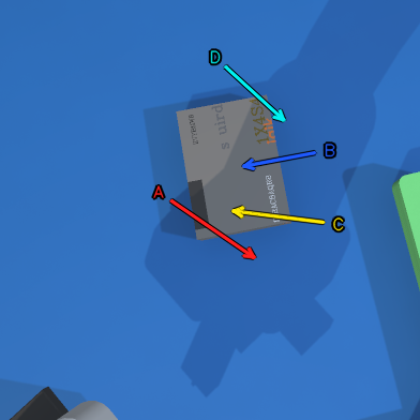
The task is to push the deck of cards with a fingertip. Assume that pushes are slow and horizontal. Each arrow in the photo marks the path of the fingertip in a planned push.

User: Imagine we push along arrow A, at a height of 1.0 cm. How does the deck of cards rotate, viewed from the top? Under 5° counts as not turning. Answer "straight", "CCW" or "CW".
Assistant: CCW
